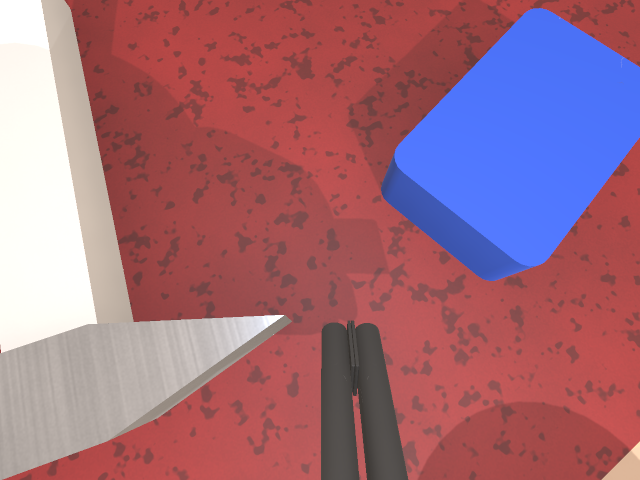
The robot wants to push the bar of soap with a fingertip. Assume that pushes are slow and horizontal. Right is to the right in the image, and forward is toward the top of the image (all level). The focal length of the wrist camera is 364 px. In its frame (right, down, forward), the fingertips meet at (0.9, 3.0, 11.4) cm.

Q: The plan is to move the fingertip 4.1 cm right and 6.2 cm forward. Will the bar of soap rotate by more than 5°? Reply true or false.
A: true

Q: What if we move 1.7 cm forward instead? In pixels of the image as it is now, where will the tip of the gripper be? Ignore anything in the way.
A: (348, 280)
